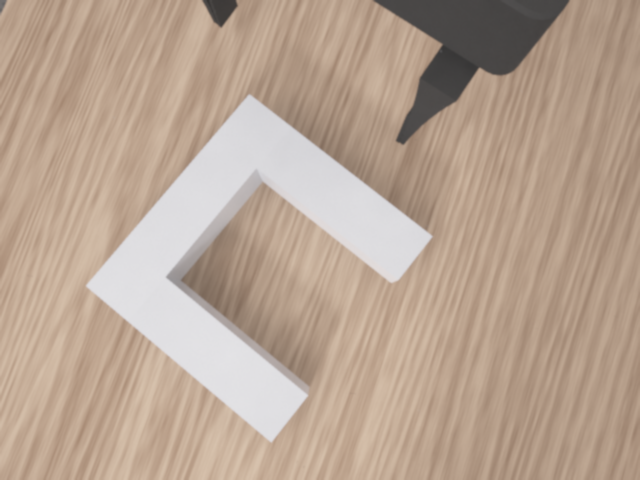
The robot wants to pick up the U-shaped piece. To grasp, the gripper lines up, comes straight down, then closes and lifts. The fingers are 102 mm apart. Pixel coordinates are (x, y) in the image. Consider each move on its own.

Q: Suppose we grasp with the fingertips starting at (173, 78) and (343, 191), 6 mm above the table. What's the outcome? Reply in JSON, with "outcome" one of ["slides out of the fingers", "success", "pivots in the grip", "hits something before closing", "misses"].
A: {"outcome": "hits something before closing"}

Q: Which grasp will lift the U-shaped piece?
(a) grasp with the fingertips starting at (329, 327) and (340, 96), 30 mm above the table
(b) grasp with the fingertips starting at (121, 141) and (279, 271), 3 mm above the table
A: (b)

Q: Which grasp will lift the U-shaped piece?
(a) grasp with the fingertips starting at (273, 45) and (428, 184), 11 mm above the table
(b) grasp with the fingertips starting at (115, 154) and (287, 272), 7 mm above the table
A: (b)

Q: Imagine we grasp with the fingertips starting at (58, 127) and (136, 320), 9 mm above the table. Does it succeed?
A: No.
